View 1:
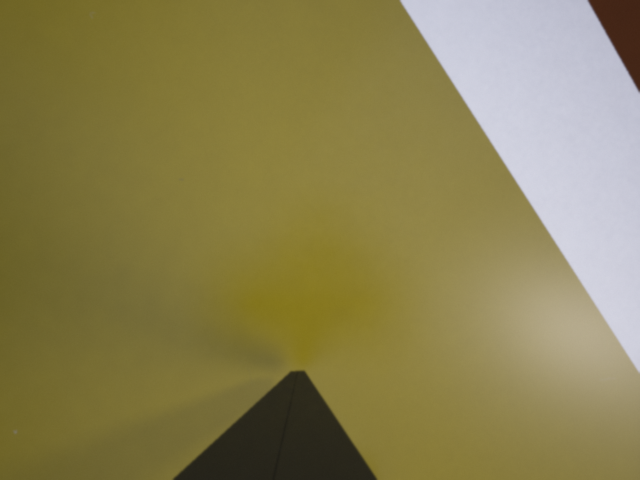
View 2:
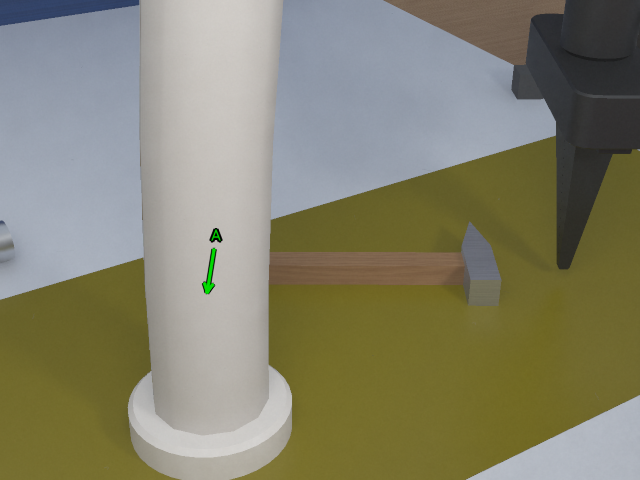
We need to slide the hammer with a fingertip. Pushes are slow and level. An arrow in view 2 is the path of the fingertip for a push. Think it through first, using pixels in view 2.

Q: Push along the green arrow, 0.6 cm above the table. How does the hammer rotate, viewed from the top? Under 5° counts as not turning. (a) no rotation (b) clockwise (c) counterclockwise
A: Center of mass: (457, 267)
Path: (214, 249) to (207, 292)
Looking along the push, its line passes 17.0 cm right of the center of mass.
Pushing on the right turns it counterclockwise.
Answer: c
